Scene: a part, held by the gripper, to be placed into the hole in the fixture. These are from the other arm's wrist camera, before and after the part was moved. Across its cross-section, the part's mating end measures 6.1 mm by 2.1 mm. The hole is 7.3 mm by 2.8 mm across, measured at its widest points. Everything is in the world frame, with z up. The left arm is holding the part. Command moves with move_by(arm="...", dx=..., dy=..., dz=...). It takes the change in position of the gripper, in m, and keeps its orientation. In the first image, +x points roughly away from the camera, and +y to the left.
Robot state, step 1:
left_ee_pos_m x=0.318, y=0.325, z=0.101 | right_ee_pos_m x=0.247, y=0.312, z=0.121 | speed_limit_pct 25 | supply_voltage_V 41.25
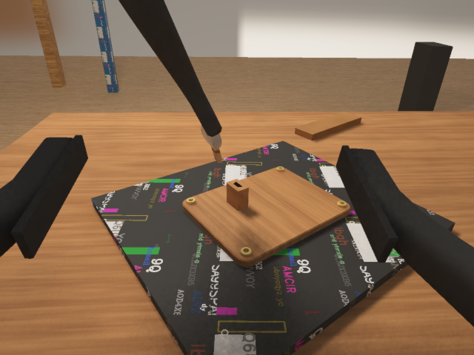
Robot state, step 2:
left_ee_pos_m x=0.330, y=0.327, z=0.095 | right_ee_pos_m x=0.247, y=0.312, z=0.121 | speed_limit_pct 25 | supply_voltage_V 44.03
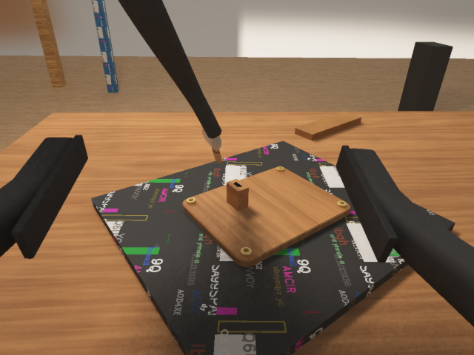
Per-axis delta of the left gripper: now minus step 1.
x=0.012, y=0.002, z=-0.006

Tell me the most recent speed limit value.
25%

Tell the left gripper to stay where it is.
move_by(arm="left", dx=0.000, dy=0.000, dz=0.000)
